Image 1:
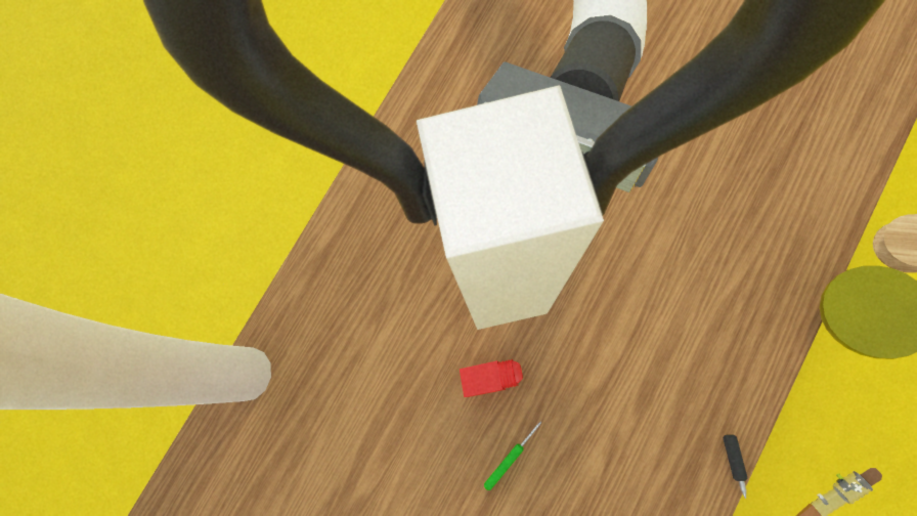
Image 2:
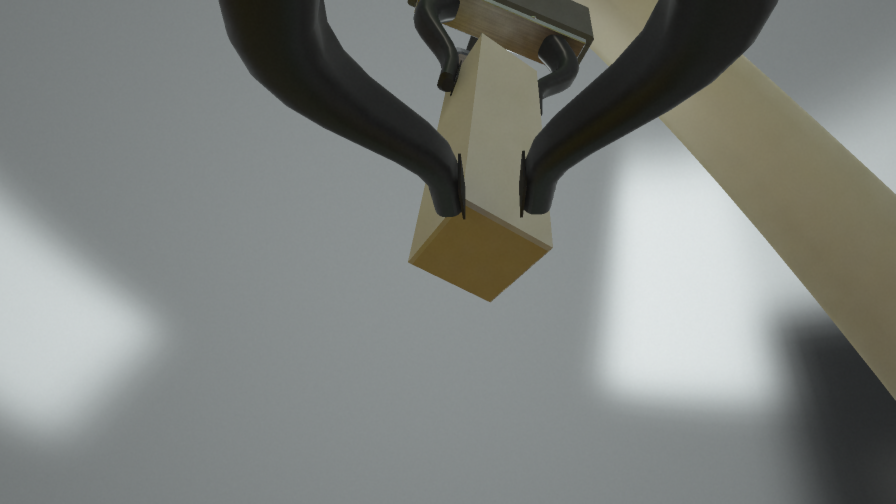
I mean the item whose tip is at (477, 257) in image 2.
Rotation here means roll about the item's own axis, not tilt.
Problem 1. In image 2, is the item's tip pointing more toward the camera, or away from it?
Toward

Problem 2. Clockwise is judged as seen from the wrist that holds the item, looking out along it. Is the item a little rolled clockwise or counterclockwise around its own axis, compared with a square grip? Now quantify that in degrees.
13° counterclockwise

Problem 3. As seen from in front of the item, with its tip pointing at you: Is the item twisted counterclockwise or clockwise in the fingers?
Clockwise

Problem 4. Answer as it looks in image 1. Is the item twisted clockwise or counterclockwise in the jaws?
Counterclockwise

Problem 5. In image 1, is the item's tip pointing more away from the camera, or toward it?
Away

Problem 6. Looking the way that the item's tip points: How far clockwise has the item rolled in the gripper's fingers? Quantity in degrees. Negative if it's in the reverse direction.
-13
